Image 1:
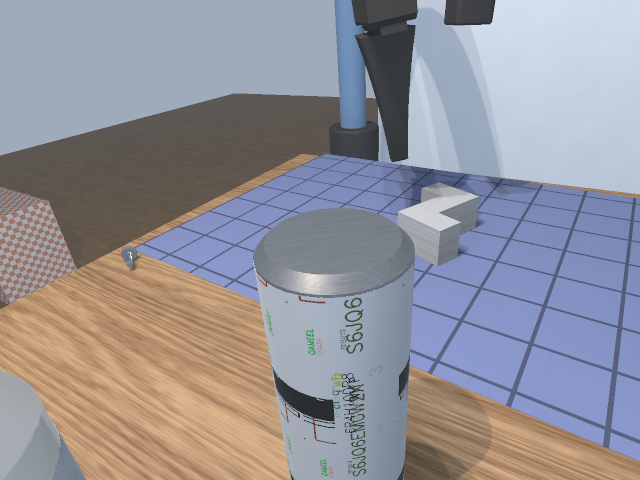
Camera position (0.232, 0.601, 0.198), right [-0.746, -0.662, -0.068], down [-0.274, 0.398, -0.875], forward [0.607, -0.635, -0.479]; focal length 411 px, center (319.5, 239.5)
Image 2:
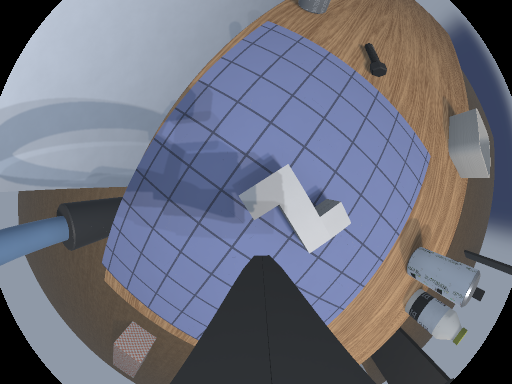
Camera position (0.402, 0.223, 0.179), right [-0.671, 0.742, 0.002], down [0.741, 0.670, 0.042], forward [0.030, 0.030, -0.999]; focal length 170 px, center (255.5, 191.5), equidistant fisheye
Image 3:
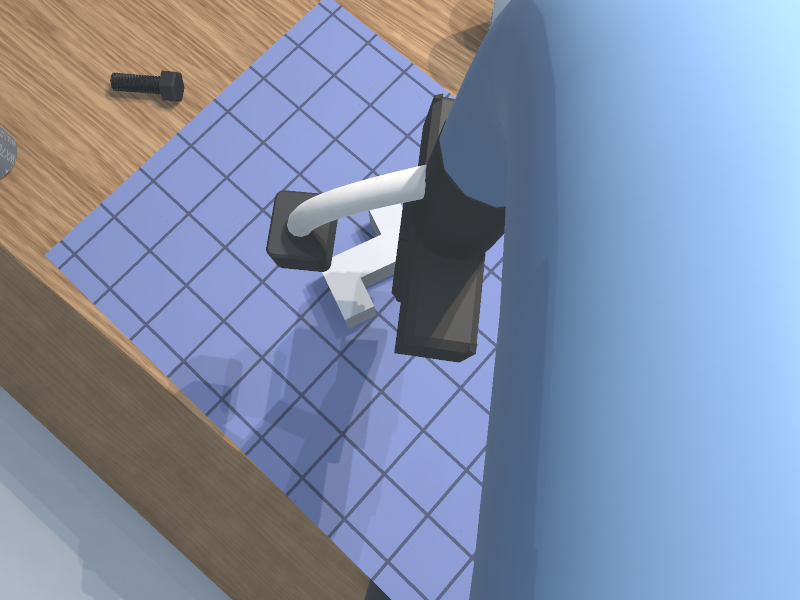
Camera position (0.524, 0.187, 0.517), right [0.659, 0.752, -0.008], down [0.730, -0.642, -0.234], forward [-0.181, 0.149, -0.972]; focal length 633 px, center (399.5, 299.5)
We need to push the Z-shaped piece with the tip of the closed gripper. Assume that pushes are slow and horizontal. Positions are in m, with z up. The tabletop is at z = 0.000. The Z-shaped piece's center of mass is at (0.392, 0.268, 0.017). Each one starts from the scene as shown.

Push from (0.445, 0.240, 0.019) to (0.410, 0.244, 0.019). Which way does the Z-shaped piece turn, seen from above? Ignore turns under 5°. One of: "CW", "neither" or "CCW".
CW

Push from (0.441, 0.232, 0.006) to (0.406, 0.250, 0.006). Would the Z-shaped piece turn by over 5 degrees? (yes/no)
yes
